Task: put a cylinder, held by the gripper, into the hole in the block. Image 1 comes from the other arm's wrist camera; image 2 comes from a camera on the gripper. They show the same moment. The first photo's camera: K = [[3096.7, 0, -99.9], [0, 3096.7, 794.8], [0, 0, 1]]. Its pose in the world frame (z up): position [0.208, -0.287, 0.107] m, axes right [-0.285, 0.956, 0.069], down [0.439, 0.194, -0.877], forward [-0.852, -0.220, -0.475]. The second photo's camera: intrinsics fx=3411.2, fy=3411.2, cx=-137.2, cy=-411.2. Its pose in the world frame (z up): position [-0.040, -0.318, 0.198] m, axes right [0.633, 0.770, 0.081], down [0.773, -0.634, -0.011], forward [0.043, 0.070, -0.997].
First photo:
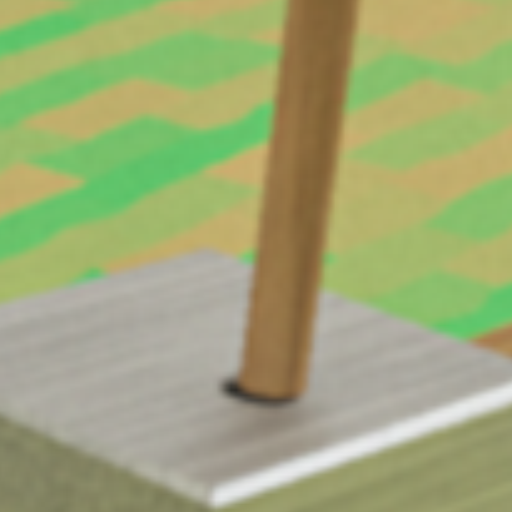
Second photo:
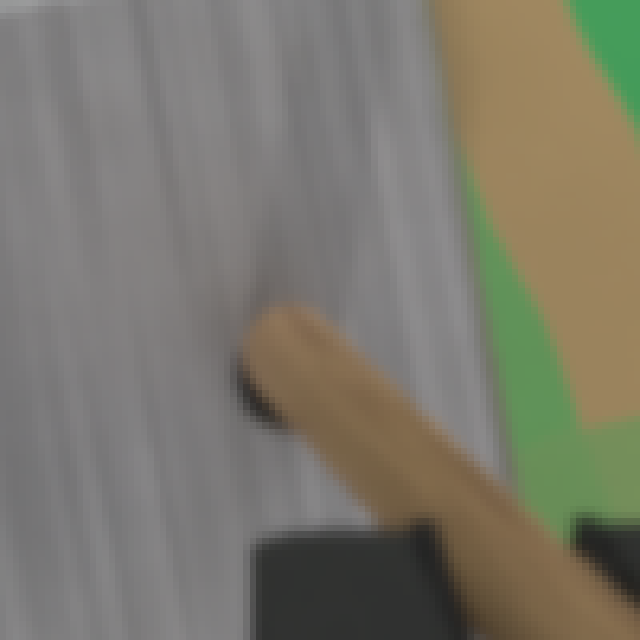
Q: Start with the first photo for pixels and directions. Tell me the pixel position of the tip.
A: [272, 384]
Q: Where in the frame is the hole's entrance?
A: [260, 389]
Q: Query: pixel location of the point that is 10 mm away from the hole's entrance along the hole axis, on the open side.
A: [278, 247]
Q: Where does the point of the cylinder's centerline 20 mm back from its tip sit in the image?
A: [311, 95]
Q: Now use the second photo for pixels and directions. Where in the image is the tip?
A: [290, 353]
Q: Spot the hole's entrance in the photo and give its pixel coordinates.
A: [290, 375]
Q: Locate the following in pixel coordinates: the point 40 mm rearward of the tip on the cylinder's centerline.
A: [513, 582]
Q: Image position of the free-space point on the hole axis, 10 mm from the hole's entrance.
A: [335, 423]
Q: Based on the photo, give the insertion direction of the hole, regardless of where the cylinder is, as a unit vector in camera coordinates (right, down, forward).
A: [-0.08, 0.01, 1.00]
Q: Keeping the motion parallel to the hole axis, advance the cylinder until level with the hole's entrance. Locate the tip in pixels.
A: [290, 352]
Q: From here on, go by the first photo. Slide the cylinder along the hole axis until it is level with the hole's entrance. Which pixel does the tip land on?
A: [272, 386]
